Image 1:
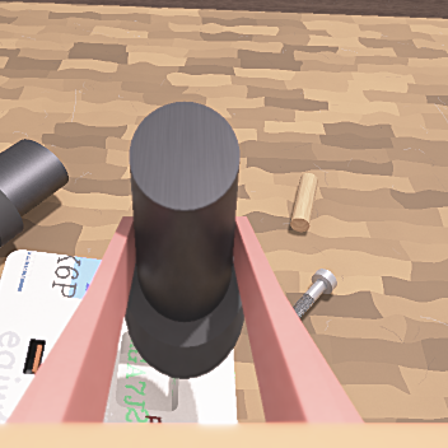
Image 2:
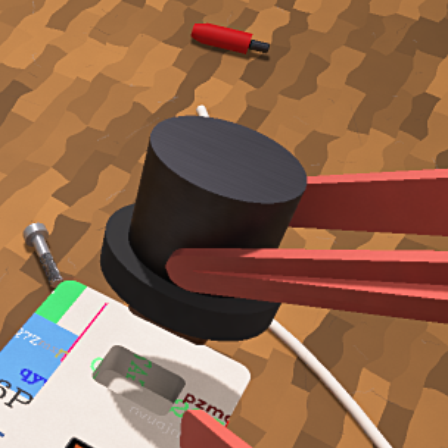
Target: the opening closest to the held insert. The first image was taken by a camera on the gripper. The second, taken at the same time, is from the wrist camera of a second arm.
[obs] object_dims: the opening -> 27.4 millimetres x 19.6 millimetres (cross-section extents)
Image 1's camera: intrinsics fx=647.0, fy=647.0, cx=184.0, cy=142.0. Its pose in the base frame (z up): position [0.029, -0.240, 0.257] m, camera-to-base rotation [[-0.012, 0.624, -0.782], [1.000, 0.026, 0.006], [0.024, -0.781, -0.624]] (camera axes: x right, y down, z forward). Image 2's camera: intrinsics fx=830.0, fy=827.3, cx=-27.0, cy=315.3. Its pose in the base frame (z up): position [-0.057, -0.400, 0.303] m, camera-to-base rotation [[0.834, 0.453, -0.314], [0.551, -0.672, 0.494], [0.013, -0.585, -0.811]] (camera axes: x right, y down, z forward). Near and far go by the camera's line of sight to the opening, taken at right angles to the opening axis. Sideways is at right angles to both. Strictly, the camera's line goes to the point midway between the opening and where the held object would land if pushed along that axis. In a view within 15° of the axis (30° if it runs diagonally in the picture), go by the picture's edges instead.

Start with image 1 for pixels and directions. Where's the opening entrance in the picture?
(148, 369)
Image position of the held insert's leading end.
(184, 322)
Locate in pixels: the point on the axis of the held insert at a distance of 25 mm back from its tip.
(184, 265)
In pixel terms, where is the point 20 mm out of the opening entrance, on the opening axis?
(158, 332)
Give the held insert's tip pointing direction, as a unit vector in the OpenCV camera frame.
[0.00, 0.79, 0.62]
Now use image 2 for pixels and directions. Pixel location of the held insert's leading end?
(175, 310)
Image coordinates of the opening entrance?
(138, 379)
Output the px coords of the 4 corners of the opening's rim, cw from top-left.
(115, 342), (188, 380), (164, 418), (88, 377)
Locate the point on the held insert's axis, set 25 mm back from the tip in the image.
(192, 259)
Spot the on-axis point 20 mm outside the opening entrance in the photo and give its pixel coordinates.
(154, 339)
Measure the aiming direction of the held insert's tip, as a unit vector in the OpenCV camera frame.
[0.01, 0.57, 0.82]
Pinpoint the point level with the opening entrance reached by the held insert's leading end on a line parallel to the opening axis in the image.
(152, 369)
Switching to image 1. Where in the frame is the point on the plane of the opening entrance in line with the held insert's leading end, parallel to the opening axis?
(168, 376)
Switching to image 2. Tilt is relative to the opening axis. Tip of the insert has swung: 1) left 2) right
2
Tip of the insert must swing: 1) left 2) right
1
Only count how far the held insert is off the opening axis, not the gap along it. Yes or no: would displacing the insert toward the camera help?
Yes
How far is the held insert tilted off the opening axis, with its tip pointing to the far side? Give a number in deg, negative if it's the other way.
10
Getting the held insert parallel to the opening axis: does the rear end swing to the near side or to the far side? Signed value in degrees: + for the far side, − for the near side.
10
